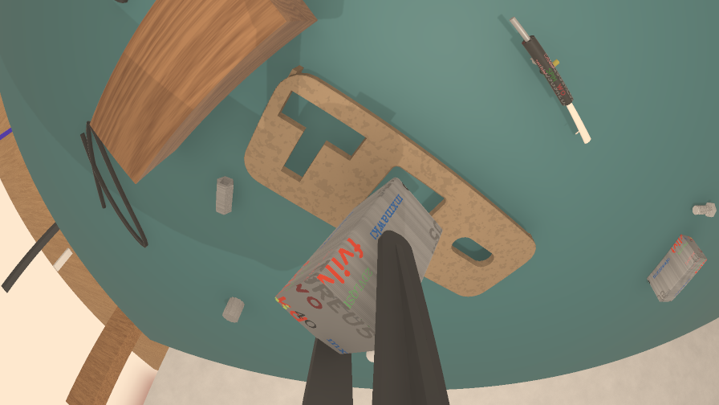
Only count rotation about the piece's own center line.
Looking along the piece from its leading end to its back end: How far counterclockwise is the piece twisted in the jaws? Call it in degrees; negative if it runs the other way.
14
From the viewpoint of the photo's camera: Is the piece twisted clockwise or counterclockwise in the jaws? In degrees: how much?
clockwise, 14°
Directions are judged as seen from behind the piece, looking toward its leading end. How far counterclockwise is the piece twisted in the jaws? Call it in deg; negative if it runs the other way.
-14
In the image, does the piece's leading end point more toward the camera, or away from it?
away
